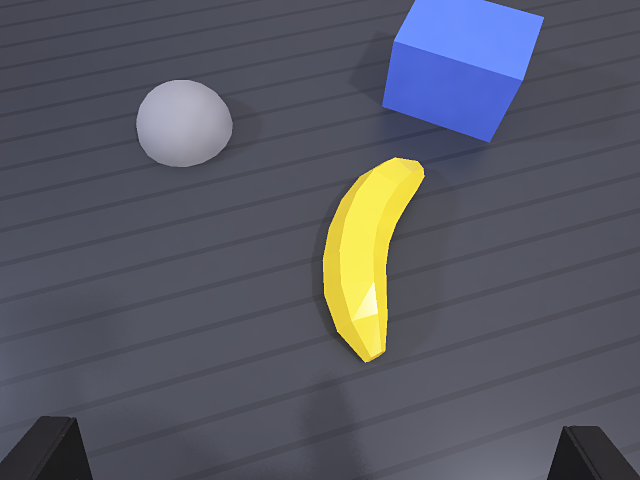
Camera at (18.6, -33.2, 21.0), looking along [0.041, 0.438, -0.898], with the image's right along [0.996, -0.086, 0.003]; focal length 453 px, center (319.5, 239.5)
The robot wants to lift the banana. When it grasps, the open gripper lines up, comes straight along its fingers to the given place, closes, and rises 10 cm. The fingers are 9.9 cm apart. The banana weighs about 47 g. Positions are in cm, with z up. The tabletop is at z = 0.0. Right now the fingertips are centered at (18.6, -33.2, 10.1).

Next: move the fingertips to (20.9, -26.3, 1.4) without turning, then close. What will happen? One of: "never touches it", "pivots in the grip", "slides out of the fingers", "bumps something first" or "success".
success
